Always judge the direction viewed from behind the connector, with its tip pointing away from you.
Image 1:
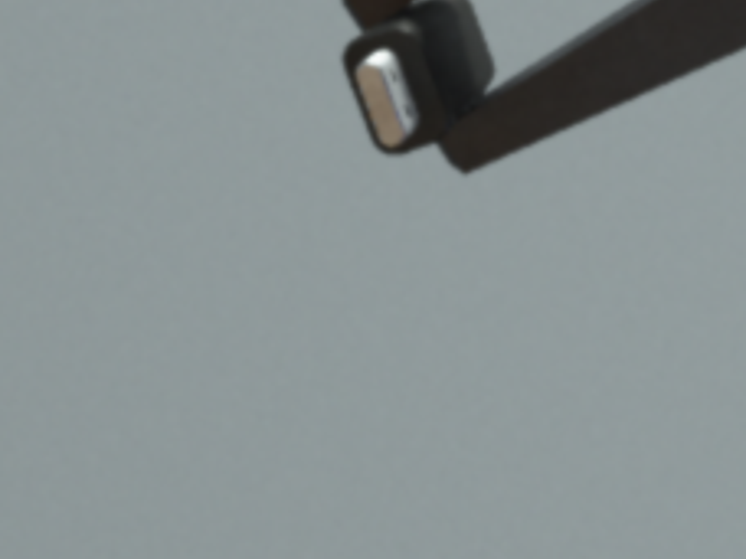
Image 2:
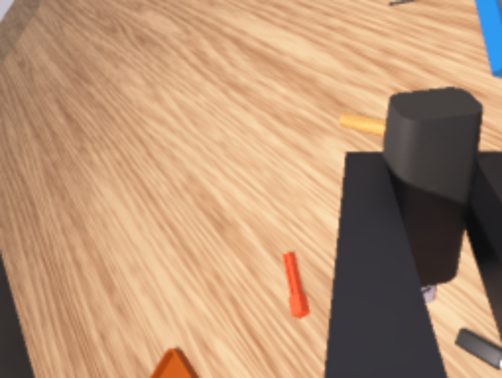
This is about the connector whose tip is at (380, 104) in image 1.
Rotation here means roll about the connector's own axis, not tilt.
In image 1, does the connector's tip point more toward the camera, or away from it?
toward
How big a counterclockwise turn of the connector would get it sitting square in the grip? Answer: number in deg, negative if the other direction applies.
-13
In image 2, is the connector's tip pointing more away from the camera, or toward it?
away
